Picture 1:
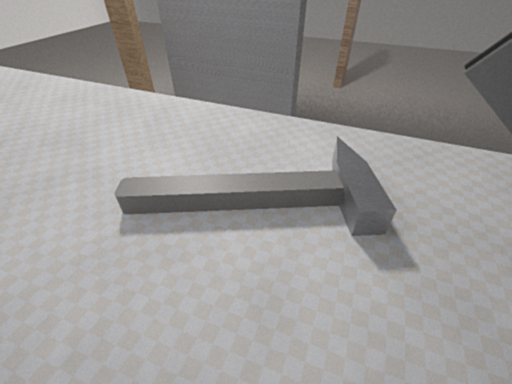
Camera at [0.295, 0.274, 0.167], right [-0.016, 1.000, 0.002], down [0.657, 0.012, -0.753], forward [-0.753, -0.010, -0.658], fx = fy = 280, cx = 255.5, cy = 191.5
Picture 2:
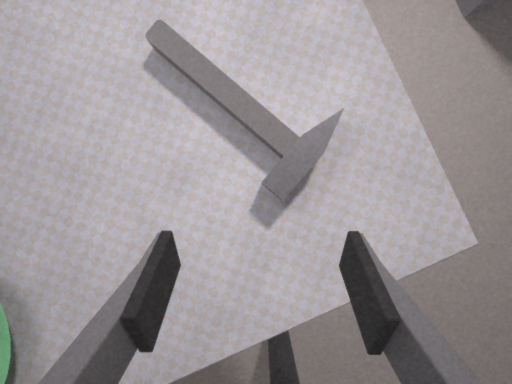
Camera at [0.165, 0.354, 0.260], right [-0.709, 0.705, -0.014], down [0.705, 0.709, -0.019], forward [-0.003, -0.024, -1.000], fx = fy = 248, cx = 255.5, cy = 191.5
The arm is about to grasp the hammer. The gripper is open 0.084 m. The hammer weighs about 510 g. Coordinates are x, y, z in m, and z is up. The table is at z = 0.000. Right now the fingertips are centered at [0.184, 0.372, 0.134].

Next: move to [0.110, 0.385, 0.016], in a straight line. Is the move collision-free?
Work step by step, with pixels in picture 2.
Path of the gripper's tip: [259, 248] to [321, 180]
Height above the table: 0.134 m to 0.016 m
After 0.123 m, a finger hits the hammer at [271, 190].
Answer: No.
